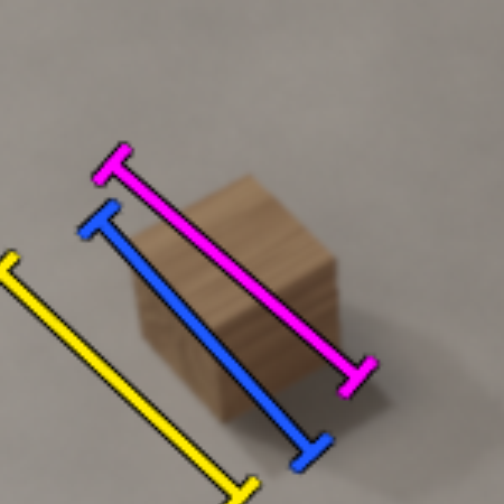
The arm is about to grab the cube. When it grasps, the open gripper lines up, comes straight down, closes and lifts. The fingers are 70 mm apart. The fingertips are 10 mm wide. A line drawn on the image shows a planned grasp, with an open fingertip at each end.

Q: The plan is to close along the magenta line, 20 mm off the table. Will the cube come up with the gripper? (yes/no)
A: yes
